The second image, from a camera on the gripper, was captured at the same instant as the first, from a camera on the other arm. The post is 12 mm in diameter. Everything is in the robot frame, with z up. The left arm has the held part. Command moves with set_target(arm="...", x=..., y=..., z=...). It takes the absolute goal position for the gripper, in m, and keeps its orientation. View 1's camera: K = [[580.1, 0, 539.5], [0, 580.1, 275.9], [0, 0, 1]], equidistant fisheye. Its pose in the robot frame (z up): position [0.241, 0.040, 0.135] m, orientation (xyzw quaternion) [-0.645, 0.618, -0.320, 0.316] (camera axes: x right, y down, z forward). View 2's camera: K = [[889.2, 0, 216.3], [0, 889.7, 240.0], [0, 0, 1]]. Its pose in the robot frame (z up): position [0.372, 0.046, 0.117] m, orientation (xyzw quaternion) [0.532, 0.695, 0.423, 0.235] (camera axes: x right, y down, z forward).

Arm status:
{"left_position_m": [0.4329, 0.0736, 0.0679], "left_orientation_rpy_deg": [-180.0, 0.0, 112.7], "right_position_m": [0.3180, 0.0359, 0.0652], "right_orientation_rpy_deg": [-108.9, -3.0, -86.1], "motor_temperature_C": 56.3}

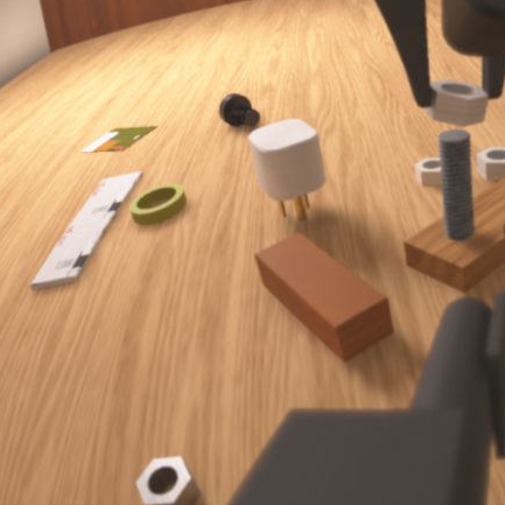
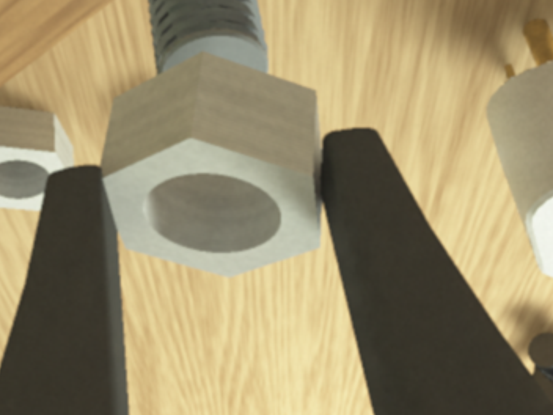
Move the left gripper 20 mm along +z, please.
set_target(arm="left", x=0.4329, y=0.0736, z=0.0879)
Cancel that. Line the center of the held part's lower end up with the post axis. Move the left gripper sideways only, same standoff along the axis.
set_target(arm="left", x=0.4328, y=0.0737, z=0.0679)
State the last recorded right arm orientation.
[-108.9, -3.0, -86.1]
